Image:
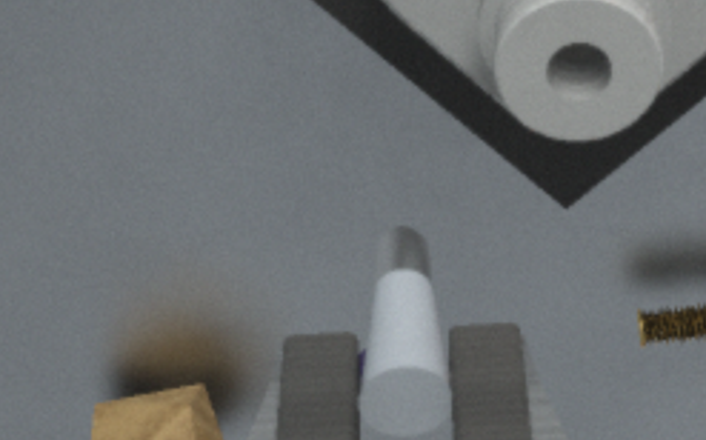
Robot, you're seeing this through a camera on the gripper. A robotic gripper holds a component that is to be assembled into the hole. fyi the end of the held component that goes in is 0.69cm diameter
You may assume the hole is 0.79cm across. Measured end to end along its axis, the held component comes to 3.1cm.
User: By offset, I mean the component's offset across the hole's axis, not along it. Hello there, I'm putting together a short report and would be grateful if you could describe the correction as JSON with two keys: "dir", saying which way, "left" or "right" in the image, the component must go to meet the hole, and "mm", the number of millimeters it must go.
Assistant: {"dir": "right", "mm": 21.2}

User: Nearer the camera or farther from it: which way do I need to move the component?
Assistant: Nearer the camera.

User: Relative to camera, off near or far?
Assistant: Far

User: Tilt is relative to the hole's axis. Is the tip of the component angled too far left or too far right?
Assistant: Too far left

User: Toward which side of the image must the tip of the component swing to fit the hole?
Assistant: Right
